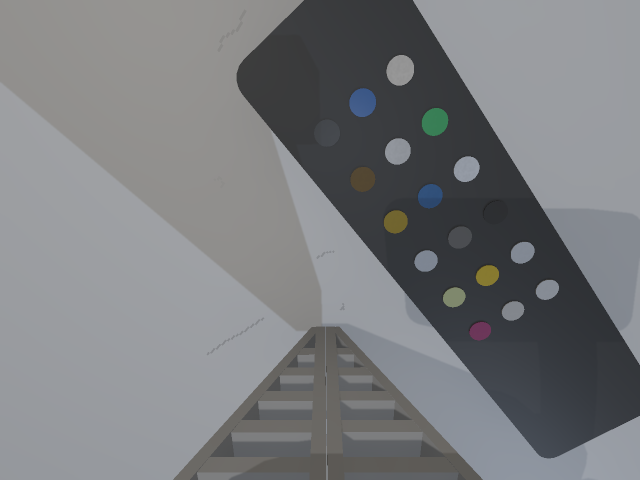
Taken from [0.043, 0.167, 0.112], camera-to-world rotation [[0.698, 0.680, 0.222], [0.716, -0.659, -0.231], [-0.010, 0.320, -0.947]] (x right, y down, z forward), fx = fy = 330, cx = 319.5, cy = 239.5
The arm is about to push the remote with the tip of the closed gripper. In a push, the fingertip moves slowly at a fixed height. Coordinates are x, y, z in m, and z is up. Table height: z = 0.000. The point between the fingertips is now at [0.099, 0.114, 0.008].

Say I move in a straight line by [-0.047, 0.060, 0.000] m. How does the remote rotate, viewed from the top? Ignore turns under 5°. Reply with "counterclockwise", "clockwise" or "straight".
clockwise
